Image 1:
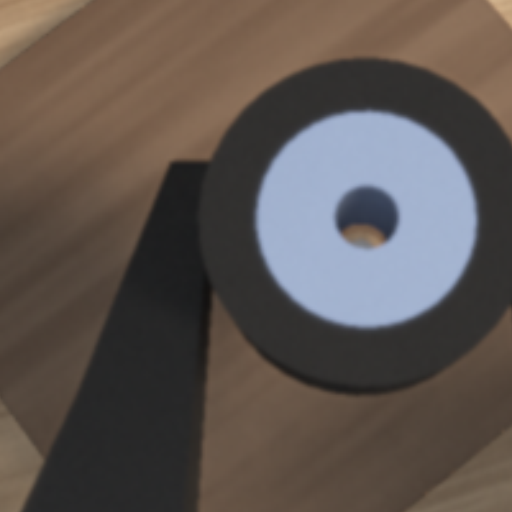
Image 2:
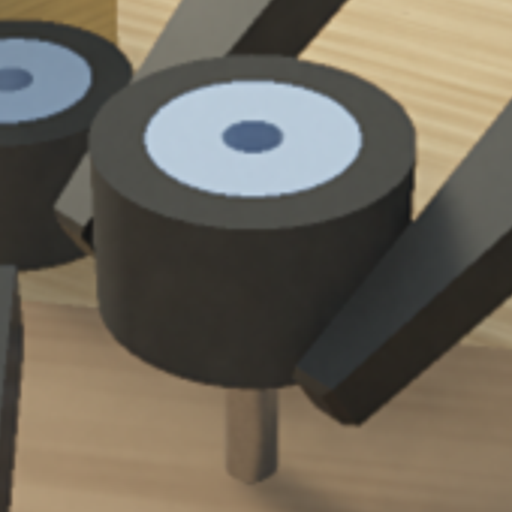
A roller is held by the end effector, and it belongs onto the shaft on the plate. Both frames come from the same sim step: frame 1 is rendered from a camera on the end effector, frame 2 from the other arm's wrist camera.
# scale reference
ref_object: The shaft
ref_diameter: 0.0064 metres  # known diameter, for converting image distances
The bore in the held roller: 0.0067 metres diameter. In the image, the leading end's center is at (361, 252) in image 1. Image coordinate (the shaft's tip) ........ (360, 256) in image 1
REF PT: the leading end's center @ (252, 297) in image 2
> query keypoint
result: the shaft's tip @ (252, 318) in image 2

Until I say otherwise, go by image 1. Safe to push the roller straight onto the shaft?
Yes. It's lined up and straight, so guide it straight on.
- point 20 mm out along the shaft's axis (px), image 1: (365, 224)
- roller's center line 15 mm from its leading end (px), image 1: (365, 228)
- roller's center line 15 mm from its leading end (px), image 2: (252, 184)
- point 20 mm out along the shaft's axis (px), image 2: (253, 167)
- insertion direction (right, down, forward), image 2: [0.00, 0.79, 0.61]
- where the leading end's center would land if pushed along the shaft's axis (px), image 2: (252, 318)
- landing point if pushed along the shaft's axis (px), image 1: (360, 256)
